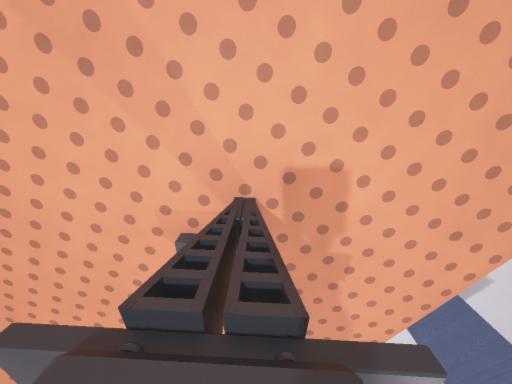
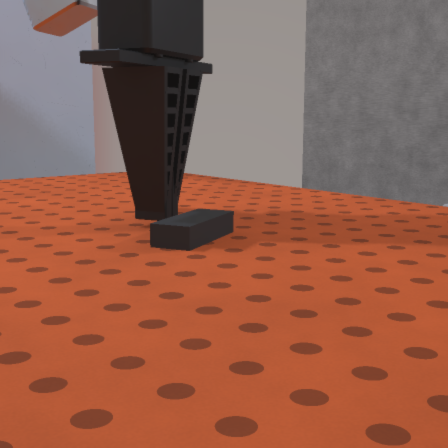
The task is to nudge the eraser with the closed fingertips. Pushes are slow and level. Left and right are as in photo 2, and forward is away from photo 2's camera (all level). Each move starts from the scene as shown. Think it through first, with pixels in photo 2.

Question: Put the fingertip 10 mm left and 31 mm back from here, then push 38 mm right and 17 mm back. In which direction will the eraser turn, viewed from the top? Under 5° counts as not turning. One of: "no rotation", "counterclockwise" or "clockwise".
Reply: Center of mass: [194, 228]
Path: [130, 228] to [203, 235]
Looking along the push, its line passes 9 mm right of the center of mass.
Pushing on the right turns it counterclockwise.
Answer: counterclockwise

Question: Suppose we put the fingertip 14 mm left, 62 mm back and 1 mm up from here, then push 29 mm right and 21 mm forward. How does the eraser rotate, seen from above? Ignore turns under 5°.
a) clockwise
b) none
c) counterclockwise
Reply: Center of mass: [194, 228]
Path: [111, 238] to [177, 230]
The line of the push goes through the center of mass.
The fingertip meets that side 59° from head-on, so it slides along it, and the force ends up right of the center of mass.
That turns it counterclockwise.
Answer: c

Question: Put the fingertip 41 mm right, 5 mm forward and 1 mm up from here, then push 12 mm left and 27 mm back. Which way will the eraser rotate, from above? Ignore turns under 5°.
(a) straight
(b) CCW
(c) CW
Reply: Center of mass: [194, 228]
Path: [229, 215] to [207, 223]
The line of the push goes through the center of mass.
That leaves almost no lever to turn it.
Answer: a

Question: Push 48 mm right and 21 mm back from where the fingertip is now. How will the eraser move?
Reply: Center of mass: [194, 228]
Path: [156, 218] to [244, 225]
Looking along the push, its line passes 24 mm left of the center of mass.
Pushing on the left turns it clockwise.
Answer: It slides, and turns clockwise by about 55° (seen from above).

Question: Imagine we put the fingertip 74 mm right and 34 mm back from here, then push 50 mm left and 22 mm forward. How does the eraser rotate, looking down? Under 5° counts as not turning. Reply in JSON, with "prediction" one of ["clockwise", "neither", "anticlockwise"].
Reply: Center of mass: [194, 228]
Path: [295, 230] to [197, 222]
Looking along the push, its line passes 22 mm right of the center of mass.
Pushing on the right turns it counterclockwise.
Answer: {"prediction": "anticlockwise"}

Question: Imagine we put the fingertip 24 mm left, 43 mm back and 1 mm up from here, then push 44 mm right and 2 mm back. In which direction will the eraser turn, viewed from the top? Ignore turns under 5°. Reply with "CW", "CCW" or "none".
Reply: Center of mass: [194, 228]
Path: [99, 231] to [187, 232]
Looking along the push, its line passes 10 mm right of the center of mass.
Pushing on the right turns it counterclockwise.
Answer: CCW
